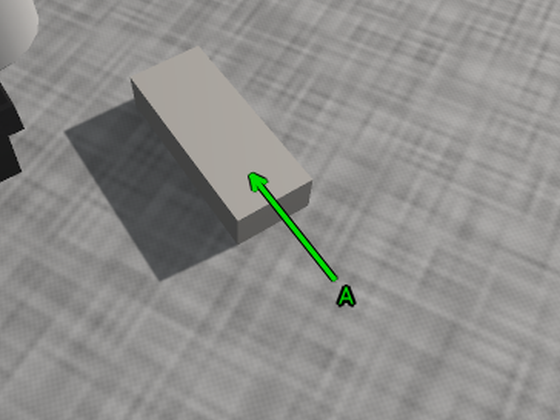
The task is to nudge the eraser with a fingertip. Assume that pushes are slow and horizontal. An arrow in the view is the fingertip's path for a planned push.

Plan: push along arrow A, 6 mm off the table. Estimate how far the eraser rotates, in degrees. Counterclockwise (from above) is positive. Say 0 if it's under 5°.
0
